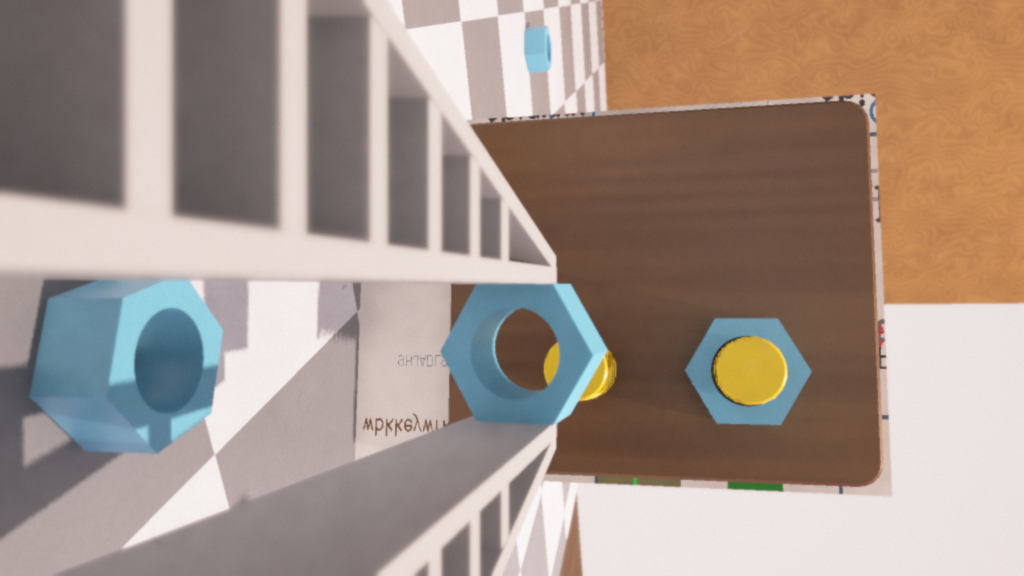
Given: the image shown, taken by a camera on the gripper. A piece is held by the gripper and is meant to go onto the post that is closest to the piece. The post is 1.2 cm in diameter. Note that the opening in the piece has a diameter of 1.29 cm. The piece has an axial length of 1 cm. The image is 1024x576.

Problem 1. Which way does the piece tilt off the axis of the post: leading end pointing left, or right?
Right

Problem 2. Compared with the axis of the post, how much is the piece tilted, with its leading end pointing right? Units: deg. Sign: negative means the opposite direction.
6

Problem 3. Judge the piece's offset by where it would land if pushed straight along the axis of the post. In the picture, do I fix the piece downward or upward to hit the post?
Fix it downward in the picture.

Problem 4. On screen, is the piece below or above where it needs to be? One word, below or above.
above

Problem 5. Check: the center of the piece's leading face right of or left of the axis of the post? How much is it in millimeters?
3 mm left

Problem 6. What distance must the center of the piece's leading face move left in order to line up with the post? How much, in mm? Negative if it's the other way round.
-3

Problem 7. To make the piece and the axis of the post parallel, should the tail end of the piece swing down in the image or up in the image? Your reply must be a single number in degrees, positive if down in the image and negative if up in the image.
-6

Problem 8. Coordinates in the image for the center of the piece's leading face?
[534, 347]

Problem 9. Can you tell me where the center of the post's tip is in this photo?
[575, 368]

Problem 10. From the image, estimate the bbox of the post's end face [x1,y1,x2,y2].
[543, 337, 606, 400]

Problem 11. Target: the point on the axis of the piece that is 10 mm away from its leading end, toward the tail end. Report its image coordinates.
[514, 353]

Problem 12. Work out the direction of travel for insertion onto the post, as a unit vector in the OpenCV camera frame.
[0.22, 0.11, 0.97]

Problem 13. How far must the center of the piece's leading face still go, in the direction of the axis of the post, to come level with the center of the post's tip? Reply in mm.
Hard to tell when looking along the axis: roughly 18 to 33 mm. A look from the side would help.

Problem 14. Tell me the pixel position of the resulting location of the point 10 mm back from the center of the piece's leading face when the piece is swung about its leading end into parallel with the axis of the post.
[521, 345]

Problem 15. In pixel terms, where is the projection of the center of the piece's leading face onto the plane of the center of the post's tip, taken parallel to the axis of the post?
[559, 352]
